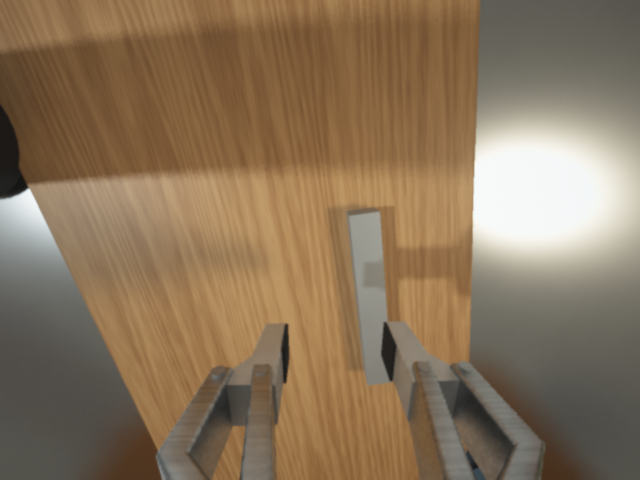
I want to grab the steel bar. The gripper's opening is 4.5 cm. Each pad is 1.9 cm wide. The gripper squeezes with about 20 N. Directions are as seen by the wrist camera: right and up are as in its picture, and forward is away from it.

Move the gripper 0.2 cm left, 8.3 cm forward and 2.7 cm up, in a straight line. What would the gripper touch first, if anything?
The steel bar

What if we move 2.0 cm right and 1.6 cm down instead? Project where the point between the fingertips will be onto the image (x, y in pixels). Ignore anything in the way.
(376, 371)

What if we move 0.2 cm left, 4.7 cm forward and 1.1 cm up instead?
(329, 296)
